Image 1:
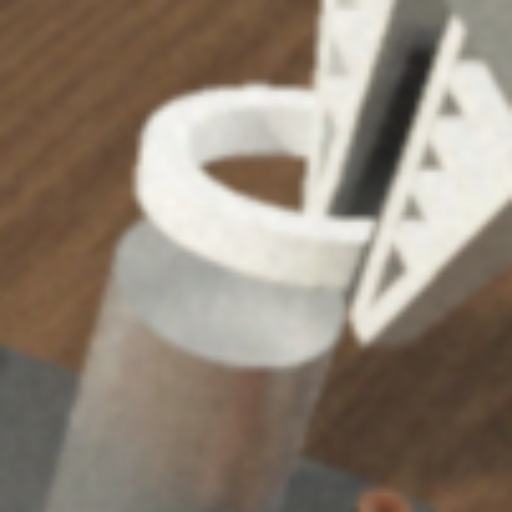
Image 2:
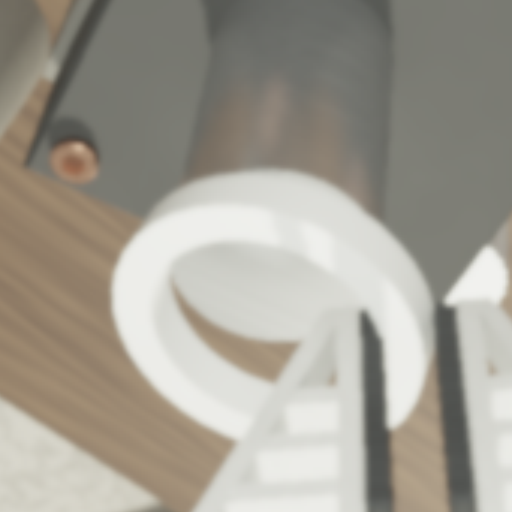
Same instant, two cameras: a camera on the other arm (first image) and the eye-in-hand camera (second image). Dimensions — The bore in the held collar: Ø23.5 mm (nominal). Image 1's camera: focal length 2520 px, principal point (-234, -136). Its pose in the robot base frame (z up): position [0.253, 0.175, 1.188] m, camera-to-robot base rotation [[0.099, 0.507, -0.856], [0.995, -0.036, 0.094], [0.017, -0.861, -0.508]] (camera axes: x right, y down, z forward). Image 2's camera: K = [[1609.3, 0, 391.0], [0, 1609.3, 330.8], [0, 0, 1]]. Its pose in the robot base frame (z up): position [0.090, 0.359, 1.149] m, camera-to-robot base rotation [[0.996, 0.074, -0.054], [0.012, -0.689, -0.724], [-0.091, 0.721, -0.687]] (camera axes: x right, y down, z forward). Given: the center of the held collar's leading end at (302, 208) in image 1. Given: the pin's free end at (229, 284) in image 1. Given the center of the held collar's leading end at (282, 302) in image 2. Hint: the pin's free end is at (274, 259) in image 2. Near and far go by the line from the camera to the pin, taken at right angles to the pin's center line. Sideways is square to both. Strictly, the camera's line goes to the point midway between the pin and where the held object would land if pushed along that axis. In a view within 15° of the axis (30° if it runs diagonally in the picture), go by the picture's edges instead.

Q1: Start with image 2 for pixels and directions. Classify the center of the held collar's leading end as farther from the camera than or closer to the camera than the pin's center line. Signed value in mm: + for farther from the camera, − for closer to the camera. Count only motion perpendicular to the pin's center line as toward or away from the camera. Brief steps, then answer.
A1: Image 2: leading end at (282, 302), pin at (274, 259)
Image 1: leading end at (302, 208), pin at (229, 284)
Let g be the gap along the axis, d the offset away from image 2's camera, and s the offset to the right in image 2
s ≈ 1.4 mm
In image 2 it looks 4.1 mm out along the axis: 0.62 g + 0.79 d - 0.01 s = 4.1
In image 1 it looks 9.0 mm out along the axis: 0.77 g - 0.19 d - 0.61 s = 9.0
Solving: g = 11.8 mm, d = -4.1 mm
So: -4.1
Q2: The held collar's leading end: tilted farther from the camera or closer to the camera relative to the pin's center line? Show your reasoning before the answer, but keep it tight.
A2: If it were straight, the held collar would be seen about 40° from end-on
It's seen about 45° from end-on
Its back end leans 45 - 40 = 5° farther from the camera, so its leading end points closer to the camera
So: Closer
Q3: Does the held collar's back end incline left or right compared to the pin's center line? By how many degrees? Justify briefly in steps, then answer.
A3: Leading end at (282, 302)
10 mm back along its center line: (250, 370)
If it were straight, that would be at (273, 370)
The difference has a component of 23.5 px left
At about 10.78 px/mm, that's 23.5 / 10.78 = 2.2 mm
Its back end leans asin(2.2 / 10) = 13° that way, so its leading end points right
So: 13 degrees left
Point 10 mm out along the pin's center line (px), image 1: (253, 207)
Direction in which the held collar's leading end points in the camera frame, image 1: [-0.07, 0.93, 0.35]
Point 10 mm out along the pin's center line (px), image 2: (265, 320)
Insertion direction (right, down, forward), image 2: [0.03, -0.65, 0.76]
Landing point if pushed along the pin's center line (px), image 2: (292, 230)
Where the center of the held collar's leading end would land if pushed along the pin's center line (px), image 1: (272, 299)
